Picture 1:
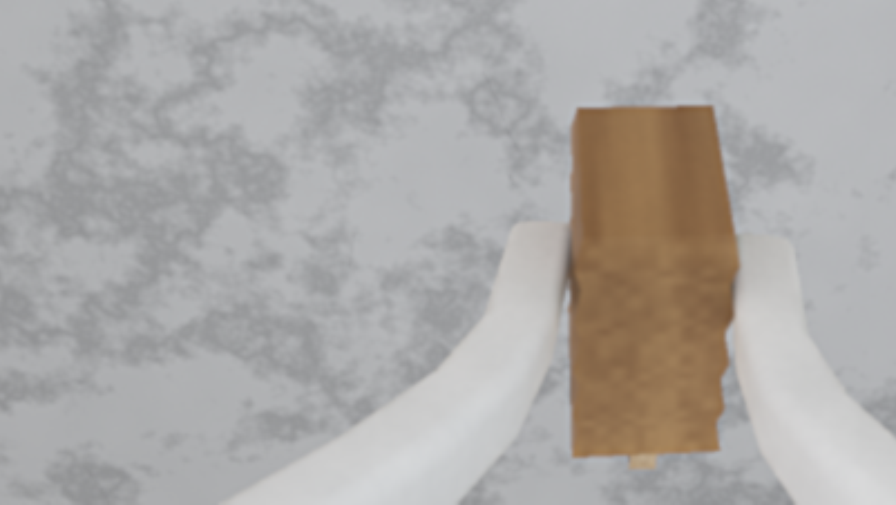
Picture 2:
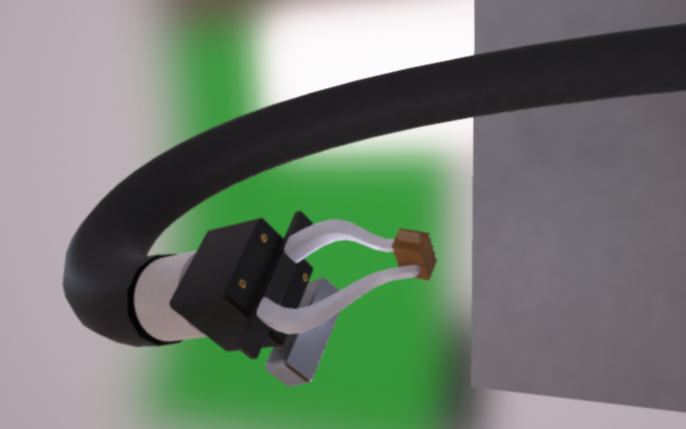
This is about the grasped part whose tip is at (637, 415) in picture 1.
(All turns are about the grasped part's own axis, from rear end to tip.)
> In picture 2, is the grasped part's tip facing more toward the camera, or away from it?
toward
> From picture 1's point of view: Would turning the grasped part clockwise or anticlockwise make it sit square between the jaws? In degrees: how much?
clockwise, 7°
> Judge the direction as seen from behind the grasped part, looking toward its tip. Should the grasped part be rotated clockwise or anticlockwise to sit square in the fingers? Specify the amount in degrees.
clockwise, 7°
